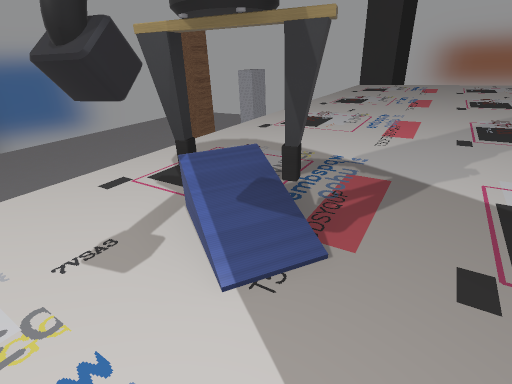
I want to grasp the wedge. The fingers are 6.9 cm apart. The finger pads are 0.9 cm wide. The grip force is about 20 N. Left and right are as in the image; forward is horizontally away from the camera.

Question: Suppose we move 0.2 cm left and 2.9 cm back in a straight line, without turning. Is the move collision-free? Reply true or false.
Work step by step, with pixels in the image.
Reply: Path of the gripper's tip: (237, 173) to (231, 189)
Height above the table: 2.6 cm to 2.6 cm
After 0.6 cm, a finger hits the wedge at (185, 153).
Answer: false
